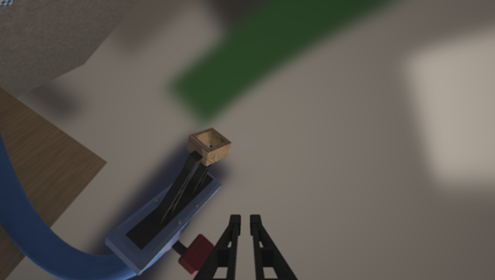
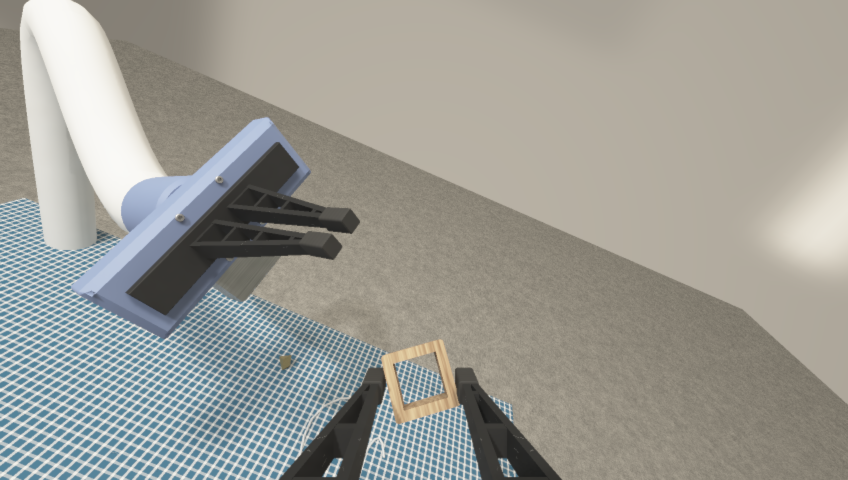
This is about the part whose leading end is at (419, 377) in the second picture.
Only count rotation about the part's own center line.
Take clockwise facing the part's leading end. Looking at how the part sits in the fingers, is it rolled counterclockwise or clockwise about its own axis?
clockwise
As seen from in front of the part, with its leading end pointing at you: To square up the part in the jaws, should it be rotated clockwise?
no
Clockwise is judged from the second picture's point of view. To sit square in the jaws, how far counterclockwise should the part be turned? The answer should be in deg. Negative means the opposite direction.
-15
